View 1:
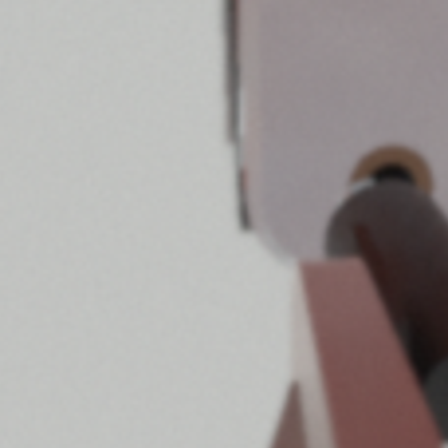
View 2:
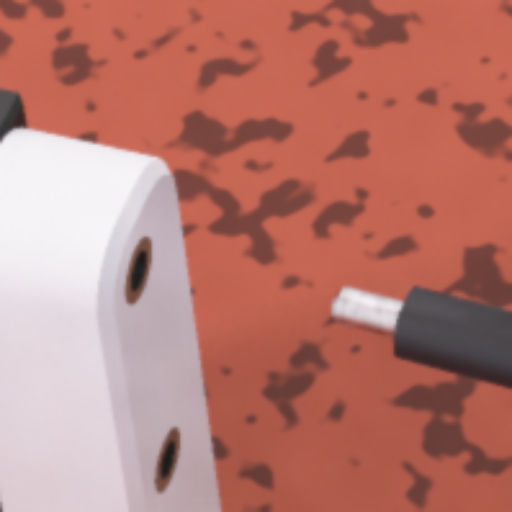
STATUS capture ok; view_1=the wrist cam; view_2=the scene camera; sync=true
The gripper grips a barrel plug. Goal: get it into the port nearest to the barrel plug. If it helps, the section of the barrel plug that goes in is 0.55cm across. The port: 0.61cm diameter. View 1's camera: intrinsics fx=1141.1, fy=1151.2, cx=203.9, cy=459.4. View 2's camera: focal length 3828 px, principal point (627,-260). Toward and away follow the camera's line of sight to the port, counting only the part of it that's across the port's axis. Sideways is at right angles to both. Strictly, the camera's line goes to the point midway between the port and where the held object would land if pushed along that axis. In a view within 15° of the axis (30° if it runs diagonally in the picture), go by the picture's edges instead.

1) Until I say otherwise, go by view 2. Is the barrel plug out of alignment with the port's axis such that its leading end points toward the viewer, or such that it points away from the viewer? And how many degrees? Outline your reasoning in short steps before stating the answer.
If it were straight, the barrel plug would be seen about 75° from end-on
It's seen about 74° from end-on
Its rear end leans 75 - 74 = 1° toward the viewer, so its leading end points away from the viewer
Final answer: away, 1°
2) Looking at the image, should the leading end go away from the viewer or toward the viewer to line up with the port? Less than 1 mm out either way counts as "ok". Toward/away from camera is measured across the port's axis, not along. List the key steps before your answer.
View 2: leading end at (336,303), port at (138,270)
View 1: leading end at (364,207), port at (390,188)
Let g be the gap along the axis, d the offset away from view 2's camera, and s the offset downward in view 2
s ≈ -1.8 mm
In view 2 it looks 28.9 mm out along the axis: 0.95 g + 0.3 d = 28.9
In view 1 it looks 0.3 mm out along the axis: 0.3 g - 0.95 d - 0.13 s = 0.3
Solving: g = 27.7 mm, d = 8.7 mm
Final answer: toward
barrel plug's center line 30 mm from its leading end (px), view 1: (432,324)
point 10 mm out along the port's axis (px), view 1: (403,212)
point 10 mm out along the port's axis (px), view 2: (203,285)
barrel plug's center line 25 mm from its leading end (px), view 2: (497,346)
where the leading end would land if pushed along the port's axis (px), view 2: (158,262)
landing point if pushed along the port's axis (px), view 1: (336,140)
